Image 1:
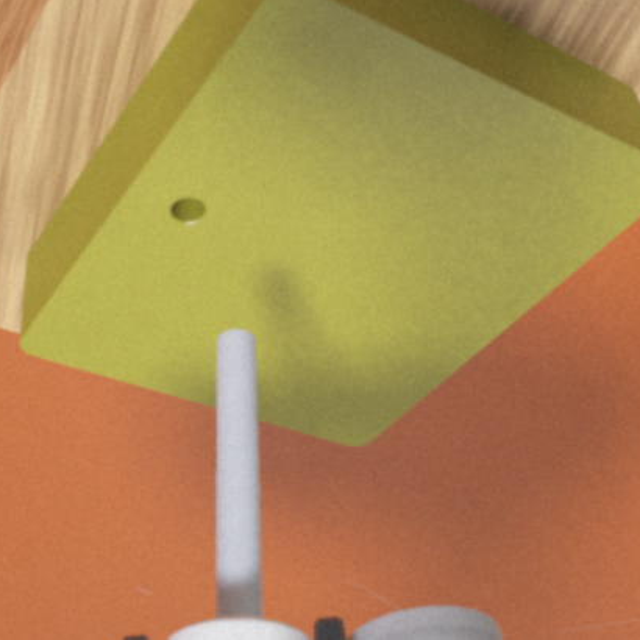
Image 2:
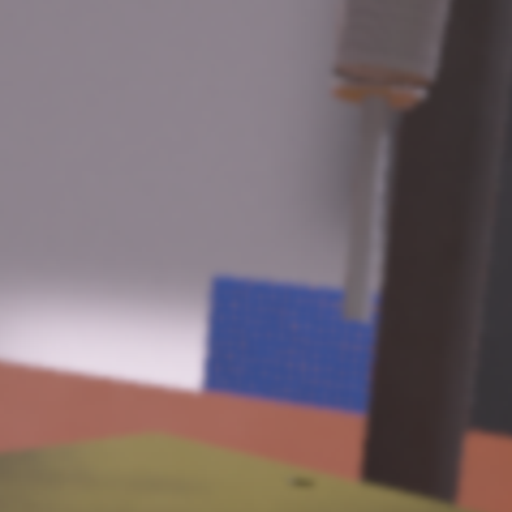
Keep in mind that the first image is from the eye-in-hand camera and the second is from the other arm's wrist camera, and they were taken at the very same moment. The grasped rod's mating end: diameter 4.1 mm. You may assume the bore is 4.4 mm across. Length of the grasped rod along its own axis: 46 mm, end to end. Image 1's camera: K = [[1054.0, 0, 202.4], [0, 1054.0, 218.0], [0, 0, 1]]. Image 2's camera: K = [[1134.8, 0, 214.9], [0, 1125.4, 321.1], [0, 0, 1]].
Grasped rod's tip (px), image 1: [236, 341]
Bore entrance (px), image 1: [188, 211]
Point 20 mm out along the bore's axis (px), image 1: [196, 336]
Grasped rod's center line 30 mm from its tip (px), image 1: [239, 621]
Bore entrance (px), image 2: [300, 482]
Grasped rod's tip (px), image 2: [355, 320]
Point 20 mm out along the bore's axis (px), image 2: [314, 349]
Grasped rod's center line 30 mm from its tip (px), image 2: [374, 112]
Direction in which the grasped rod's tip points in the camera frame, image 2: [-0.09, 1.00, 0.01]
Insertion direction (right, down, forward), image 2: [-0.10, 0.99, 0.09]
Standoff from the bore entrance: 25 mm
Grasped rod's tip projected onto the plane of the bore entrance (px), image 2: [336, 492]
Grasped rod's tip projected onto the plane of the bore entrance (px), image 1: [220, 177]
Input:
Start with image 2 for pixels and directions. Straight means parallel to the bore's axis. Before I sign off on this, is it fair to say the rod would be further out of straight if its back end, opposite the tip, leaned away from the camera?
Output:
Yes
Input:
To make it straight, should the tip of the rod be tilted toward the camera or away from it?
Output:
The tip should be tilted 4° away from the camera.
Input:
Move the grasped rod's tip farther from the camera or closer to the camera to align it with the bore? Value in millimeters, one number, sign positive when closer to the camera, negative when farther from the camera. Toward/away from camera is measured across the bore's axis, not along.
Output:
-4
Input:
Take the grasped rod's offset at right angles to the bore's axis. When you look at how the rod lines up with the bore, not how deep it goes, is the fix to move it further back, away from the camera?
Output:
Yes
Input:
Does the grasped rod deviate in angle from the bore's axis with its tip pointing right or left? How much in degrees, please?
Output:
Right, 1°
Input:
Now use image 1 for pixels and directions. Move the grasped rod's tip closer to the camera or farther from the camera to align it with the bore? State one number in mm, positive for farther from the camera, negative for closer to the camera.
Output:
5
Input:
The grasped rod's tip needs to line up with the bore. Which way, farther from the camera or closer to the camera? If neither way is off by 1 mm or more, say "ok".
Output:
Farther
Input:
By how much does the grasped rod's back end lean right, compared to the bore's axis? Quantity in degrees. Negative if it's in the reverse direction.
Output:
-4
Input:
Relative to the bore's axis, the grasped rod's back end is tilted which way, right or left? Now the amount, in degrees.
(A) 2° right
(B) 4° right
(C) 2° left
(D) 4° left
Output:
D
